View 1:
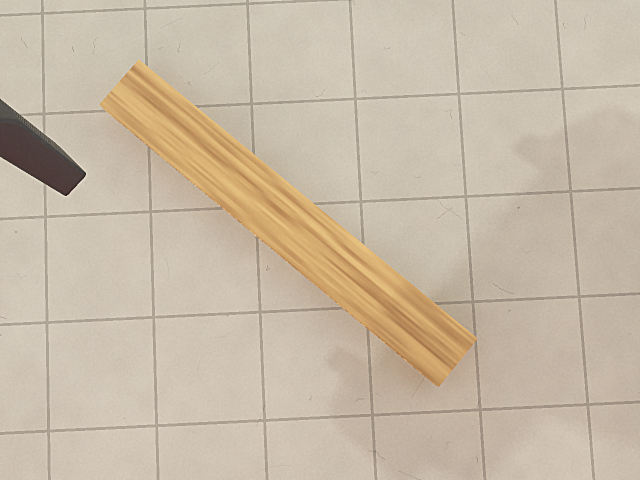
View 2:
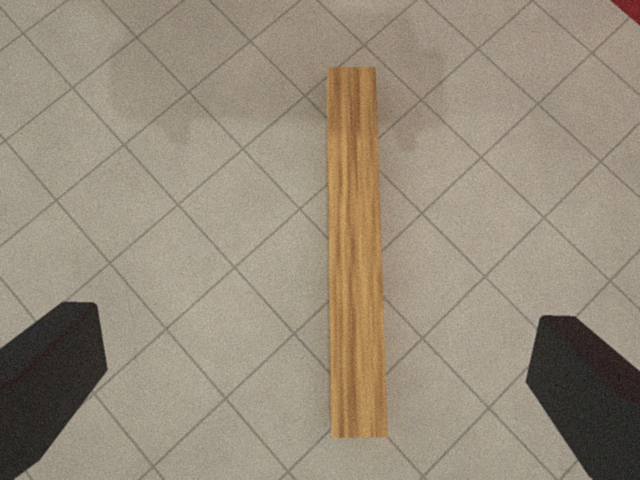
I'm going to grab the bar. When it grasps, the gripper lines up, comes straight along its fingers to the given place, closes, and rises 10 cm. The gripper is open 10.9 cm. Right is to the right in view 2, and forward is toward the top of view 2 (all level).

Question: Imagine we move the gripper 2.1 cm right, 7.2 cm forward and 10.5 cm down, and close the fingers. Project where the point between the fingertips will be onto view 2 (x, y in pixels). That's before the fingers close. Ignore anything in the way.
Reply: (358, 188)

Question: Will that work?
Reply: No
